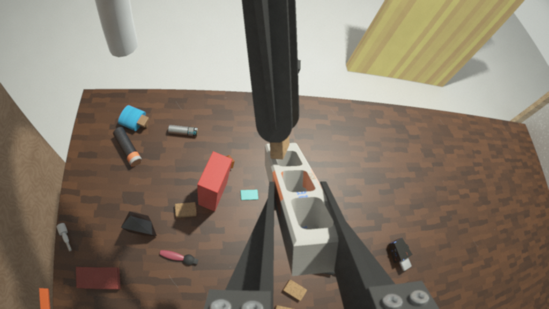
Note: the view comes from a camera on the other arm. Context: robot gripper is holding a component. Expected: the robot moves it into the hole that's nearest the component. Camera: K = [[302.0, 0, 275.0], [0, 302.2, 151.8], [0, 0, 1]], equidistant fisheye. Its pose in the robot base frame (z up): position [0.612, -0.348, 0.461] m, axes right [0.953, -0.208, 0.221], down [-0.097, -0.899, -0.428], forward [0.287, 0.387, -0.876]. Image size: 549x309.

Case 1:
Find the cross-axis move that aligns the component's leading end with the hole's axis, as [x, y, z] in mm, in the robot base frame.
[5.4, 0.5, -0.5]

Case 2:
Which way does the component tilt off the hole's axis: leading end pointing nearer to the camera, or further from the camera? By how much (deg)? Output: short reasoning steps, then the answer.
If it were straight, the component would be seen about 69° from end-on
It's seen about 63° from end-on
Its rear end leans 69 - 63 = 6° nearer to the camera, so its leading end points further from the camera
So: further, 6 deg

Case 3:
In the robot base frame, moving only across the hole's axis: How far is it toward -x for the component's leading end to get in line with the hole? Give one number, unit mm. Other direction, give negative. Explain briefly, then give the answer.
Move to the right ≈ 4.8 mm, along [0.94, -0.24, 0.24]
Move further from the camera ≈ 2.5 mm, along [0.34, 0.67, -0.66]
x: 4.8 × 0.94 + 2.5 × 0.34 = 5.4 mm
So: -5.4

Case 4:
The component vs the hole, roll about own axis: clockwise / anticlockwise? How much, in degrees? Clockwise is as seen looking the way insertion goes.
clockwise, 21 deg

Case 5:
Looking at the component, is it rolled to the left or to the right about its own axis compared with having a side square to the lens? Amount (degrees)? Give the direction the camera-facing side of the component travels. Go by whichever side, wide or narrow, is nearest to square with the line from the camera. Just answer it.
left, 14 deg

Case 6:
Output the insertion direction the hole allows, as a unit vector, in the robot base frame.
[0.00, -0.70, -0.71]
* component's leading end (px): (280, 152)
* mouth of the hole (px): (287, 158)
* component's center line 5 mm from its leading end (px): (280, 145)
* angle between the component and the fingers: 7 deg
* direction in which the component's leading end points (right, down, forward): [0.05, 0.89, 0.46]
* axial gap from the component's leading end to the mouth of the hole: 4.7 mm
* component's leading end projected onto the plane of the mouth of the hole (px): (280, 159)
